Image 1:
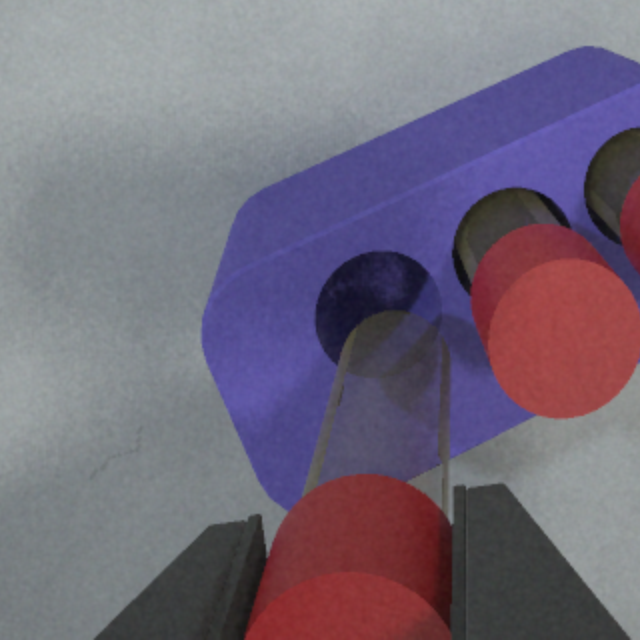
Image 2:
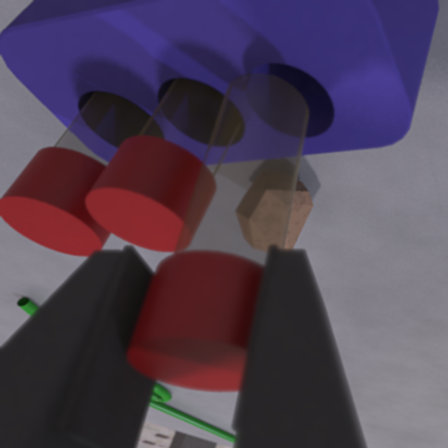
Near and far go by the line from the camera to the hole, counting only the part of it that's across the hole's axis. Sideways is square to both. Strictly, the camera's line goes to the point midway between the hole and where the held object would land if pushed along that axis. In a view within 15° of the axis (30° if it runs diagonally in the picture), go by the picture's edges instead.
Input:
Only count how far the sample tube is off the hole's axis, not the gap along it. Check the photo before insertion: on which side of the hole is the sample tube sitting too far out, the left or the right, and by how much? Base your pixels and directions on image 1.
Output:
The right, 1.3 mm
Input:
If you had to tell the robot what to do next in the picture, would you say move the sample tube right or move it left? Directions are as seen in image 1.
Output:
I'd say move it left.
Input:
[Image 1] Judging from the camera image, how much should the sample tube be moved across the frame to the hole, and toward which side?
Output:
1.3 mm toward the left
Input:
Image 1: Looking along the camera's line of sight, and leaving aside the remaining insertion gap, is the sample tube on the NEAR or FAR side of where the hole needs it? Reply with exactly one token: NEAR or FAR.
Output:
FAR
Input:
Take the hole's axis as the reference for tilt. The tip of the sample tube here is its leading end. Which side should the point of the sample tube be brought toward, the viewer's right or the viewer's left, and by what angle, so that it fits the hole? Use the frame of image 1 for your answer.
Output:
The viewer's left, 8.2°
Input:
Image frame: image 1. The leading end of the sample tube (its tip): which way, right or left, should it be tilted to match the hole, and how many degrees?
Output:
Left, 8.2°
